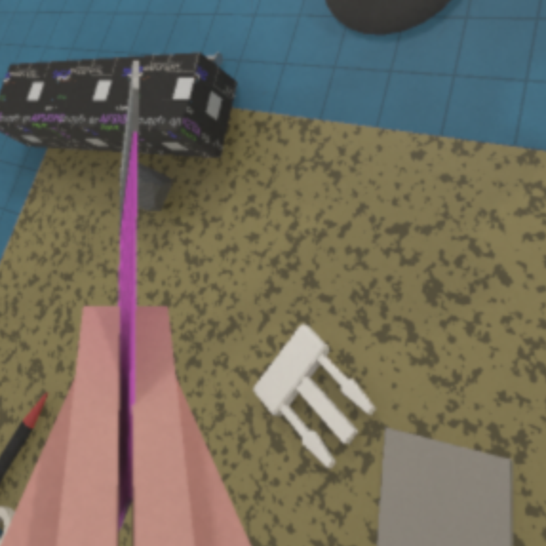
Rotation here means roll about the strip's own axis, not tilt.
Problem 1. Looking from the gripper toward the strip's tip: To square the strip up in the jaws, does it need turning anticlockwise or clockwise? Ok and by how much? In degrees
3.5° anticlockwise
